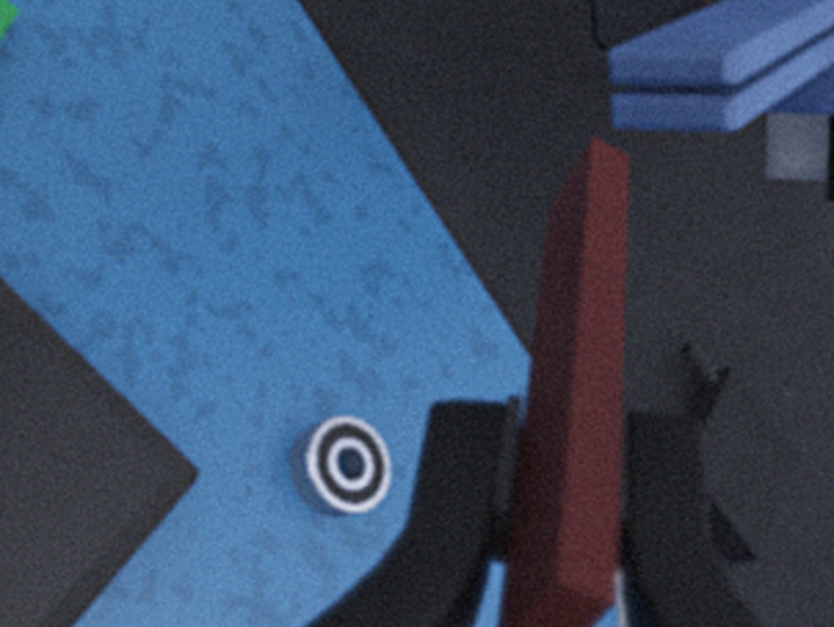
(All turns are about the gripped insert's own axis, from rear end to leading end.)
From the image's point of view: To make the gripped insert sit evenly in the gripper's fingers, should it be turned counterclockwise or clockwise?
counterclockwise
